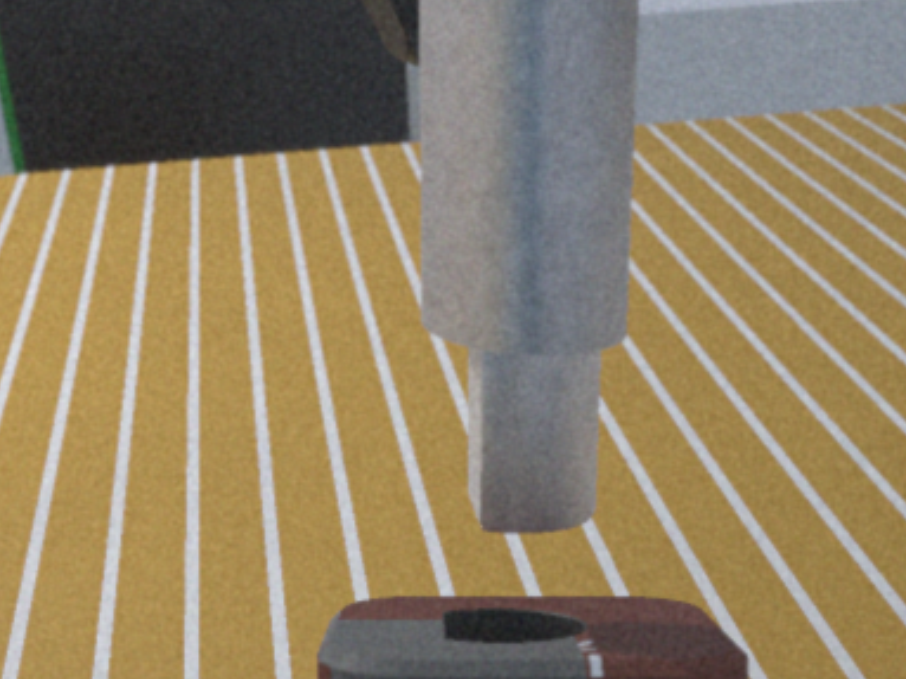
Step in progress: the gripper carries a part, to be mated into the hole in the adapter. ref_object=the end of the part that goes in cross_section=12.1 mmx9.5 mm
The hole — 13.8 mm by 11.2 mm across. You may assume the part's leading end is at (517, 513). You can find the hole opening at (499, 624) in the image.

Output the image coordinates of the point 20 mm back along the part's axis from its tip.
(521, 253)

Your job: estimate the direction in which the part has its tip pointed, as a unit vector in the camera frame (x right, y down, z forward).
[0.00, 0.96, 0.29]

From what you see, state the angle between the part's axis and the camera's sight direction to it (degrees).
75 degrees

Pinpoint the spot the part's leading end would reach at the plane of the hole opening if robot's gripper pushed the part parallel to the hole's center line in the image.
(516, 626)

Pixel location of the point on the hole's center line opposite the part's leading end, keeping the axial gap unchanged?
(499, 512)

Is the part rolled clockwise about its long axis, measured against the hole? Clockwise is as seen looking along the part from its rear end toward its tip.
no

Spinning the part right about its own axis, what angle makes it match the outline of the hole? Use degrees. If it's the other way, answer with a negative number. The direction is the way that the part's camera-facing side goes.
-4

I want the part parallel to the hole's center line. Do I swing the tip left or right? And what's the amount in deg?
0 degrees

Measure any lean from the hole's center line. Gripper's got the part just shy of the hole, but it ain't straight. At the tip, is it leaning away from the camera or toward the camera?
Away

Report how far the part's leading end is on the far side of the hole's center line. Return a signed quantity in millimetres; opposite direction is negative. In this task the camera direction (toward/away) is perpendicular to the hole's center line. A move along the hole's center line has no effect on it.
-1

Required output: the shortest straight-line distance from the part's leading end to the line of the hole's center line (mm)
2 mm
